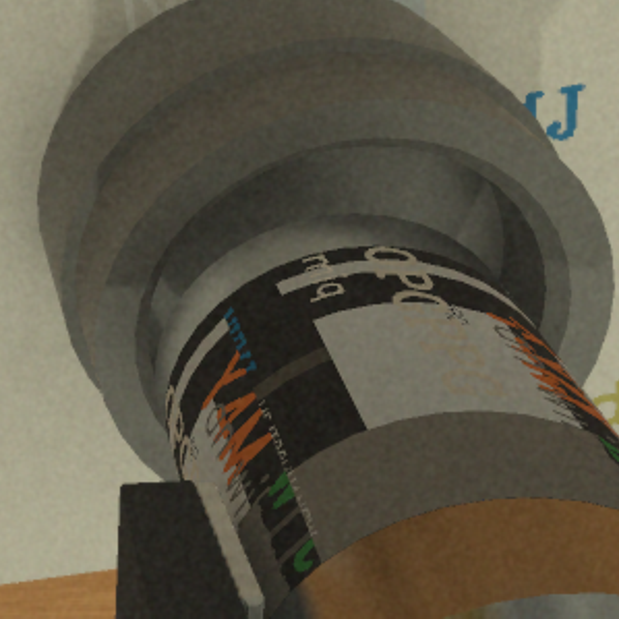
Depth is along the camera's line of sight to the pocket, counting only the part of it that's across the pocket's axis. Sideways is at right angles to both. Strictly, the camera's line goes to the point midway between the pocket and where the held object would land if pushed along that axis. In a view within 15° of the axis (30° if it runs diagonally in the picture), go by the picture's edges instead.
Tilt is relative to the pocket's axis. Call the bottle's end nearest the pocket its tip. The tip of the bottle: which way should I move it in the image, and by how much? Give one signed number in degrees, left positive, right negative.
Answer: 2.4°
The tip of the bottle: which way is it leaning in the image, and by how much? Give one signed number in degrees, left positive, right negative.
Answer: -2.4°
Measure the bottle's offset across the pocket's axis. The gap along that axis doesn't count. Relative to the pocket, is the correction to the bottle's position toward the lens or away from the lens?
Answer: Away from the lens
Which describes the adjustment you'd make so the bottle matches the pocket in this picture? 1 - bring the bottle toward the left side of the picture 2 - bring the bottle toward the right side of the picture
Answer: 2
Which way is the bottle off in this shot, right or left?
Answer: It's off to the left.
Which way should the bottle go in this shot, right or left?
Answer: It should go right.
